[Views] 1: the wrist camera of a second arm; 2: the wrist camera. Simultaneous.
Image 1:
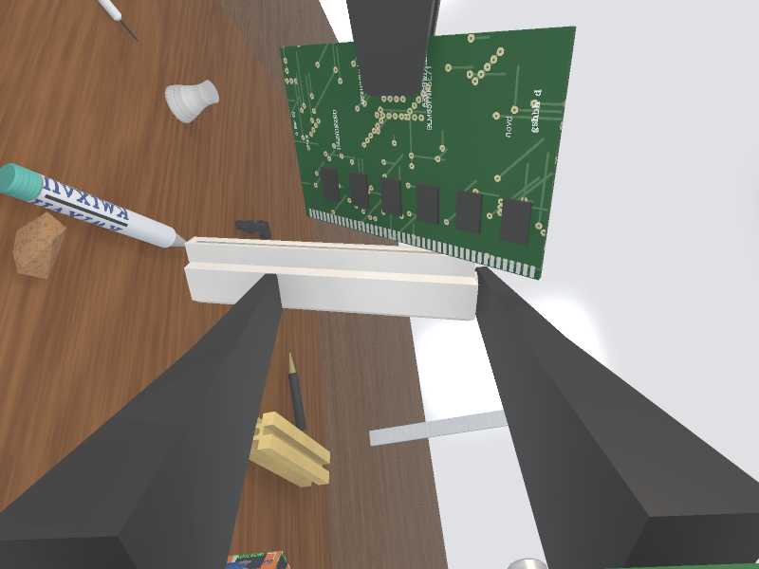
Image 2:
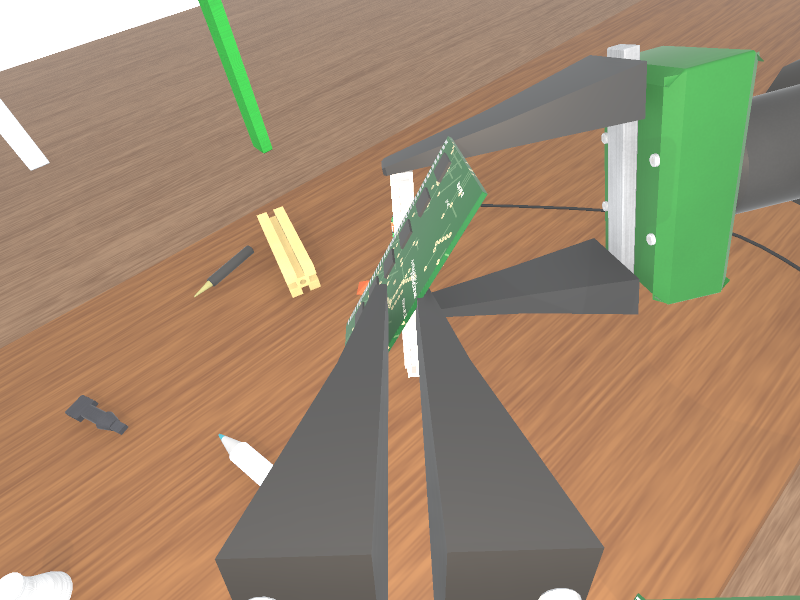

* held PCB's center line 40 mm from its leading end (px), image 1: (396, 117)
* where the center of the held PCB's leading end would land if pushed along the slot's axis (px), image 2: (392, 240)
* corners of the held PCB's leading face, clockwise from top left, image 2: (444, 141), (448, 143), (351, 321), (348, 319)
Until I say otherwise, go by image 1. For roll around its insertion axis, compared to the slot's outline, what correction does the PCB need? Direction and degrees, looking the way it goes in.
Counterclockwise 31°
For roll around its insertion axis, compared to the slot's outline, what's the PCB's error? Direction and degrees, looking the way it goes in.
Clockwise 31°
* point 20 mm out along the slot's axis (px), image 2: (410, 316)
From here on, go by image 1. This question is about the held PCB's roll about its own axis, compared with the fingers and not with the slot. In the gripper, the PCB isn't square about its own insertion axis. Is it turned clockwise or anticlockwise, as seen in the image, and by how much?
clockwise, 29°
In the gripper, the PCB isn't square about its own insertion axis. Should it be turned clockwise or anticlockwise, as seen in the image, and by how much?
anticlockwise, 29°
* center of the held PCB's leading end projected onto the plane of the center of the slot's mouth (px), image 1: (402, 243)
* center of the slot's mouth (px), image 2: (408, 292)
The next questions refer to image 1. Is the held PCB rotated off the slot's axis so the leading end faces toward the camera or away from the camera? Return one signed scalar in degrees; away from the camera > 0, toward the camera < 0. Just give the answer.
2
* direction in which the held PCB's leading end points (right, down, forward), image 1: [0.07, 0.86, 0.50]
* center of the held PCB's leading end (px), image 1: (402, 241)
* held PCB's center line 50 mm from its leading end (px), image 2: (400, 308)
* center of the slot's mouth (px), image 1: (325, 246)
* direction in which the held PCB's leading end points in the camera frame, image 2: [-0.06, -0.55, 0.83]
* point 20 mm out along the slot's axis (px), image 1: (320, 187)
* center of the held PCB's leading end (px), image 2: (392, 241)
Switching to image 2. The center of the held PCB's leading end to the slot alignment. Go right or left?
right
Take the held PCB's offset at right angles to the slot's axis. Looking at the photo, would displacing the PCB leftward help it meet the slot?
No
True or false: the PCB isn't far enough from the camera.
True
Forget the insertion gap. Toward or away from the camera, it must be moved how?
Away from the camera
